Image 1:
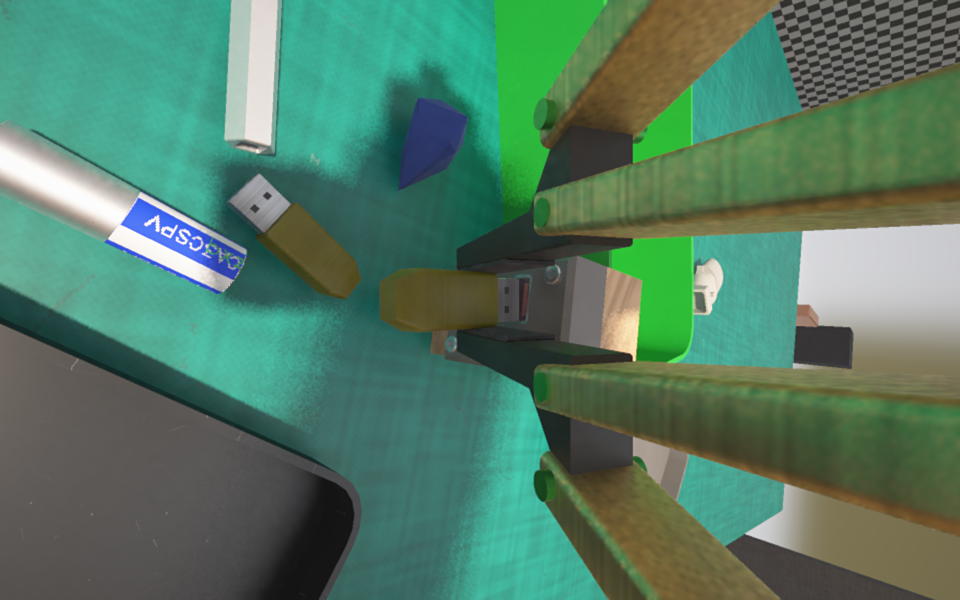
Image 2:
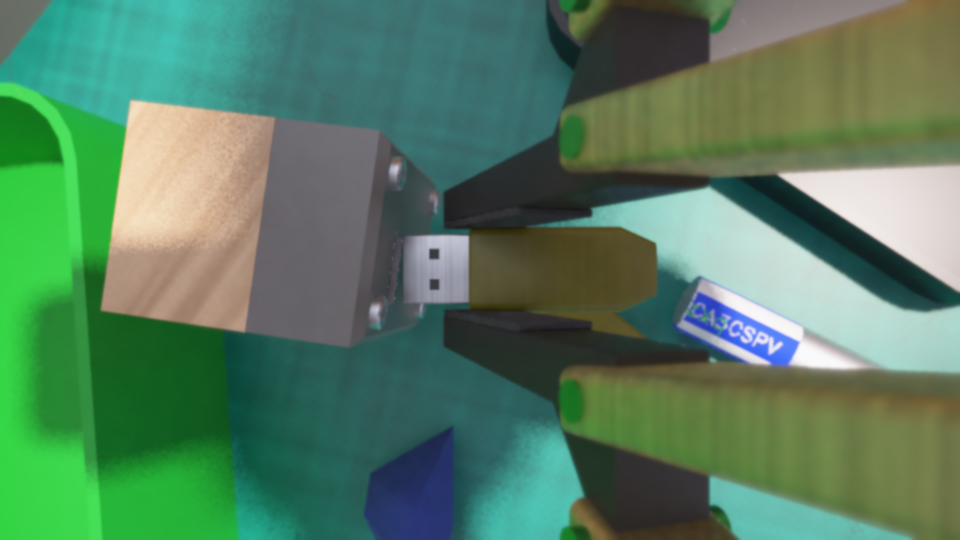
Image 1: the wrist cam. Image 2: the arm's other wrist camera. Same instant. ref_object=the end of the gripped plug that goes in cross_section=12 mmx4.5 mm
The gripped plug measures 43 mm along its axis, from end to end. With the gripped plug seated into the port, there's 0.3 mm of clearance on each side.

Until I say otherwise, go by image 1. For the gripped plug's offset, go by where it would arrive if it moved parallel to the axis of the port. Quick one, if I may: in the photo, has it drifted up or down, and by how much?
Down, 0.7 mm

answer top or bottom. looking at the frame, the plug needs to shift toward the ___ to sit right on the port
top

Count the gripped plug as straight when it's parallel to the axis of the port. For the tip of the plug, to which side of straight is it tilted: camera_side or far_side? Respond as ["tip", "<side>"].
["tip", "far_side"]

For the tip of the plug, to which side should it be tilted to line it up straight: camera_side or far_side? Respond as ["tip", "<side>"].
["tip", "camera_side"]

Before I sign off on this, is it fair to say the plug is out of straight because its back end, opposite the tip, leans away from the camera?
No

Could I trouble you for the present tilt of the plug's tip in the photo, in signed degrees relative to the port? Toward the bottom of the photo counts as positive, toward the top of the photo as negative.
-7.5°

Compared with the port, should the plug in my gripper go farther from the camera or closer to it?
It should go closer to the camera.

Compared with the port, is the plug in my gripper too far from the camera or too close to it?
It's too far from the camera.
